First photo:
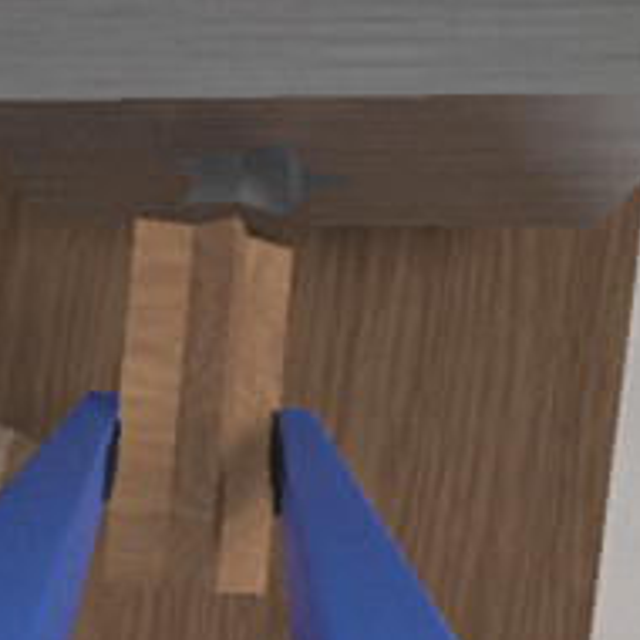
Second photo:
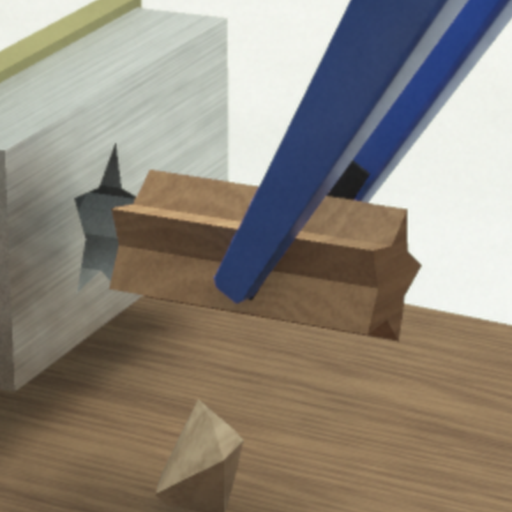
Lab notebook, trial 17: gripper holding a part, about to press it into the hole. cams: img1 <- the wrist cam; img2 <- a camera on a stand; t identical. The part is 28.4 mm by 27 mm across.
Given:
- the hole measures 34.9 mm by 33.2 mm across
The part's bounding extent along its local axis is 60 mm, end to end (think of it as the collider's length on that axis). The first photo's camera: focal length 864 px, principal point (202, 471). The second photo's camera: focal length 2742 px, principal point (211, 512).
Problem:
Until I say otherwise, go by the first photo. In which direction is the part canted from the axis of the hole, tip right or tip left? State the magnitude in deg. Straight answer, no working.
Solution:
Right, 3 degrees

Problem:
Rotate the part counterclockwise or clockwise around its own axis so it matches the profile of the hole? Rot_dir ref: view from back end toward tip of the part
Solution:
Counterclockwise

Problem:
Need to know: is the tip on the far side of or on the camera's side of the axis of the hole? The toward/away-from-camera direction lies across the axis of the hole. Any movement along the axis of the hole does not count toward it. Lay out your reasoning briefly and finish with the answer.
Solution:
The first photo: tip at (207, 242), hole at (255, 181)
The second photo: tip at (137, 237), hole at (106, 224)
Let g be the gap along the axis, d the offset away from the first photo's camera, and s the offset to the right in the first photo
s ≈ -8.1 mm
In the first photo it looks 10.3 mm out along the axis: 0.93 g + 0.38 d + 0.01 s = 10.3
In the second photo it looks 1.8 mm across the axis (down is positive): 0.95 d - 0.3 s = 1.8
Solving: g = 11.4 mm, d = -0.7 mm
Answer: Camera's side

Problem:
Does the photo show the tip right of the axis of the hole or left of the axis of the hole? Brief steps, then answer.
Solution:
Tip at (207, 242), hole at (255, 181)
Gap along the axis ≈ 11.5 mm
Pushed straight in, it lands at (209, 178)
Its miss has a component of 45.9 px left
Scale that way ≈ 5.66 px/mm
Offset = 45.9 / 5.66 = 8.1 mm
Answer: Left
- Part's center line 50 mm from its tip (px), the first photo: (182, 526)
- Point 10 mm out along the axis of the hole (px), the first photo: (254, 236)
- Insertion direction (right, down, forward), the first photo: [0.03, -1.00, 0.06]
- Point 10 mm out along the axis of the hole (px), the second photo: (147, 230)
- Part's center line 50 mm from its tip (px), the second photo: (348, 272)
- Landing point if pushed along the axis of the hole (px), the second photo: (89, 230)

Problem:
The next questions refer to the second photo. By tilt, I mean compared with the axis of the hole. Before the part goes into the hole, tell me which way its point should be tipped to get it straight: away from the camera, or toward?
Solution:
Toward
